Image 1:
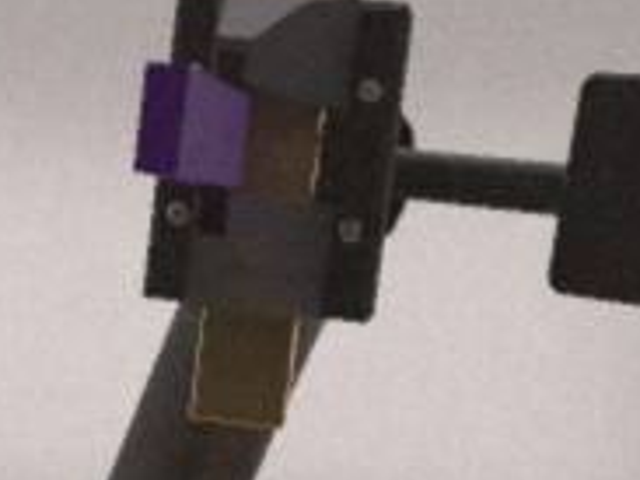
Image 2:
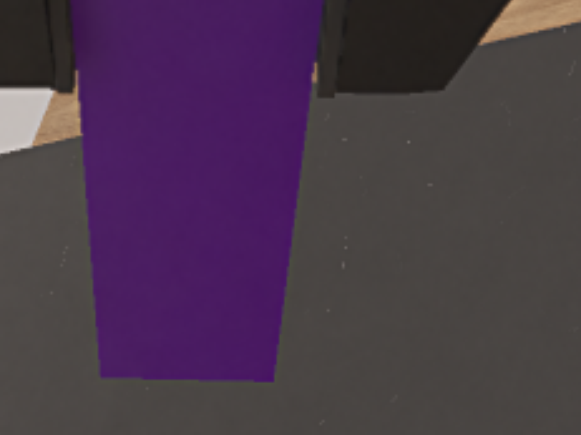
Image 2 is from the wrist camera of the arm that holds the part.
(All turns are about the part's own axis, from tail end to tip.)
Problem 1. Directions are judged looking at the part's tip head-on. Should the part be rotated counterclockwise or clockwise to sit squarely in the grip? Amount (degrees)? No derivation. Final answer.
0.0°
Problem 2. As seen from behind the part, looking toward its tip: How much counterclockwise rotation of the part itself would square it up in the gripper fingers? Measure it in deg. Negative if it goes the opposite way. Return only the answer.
0.0
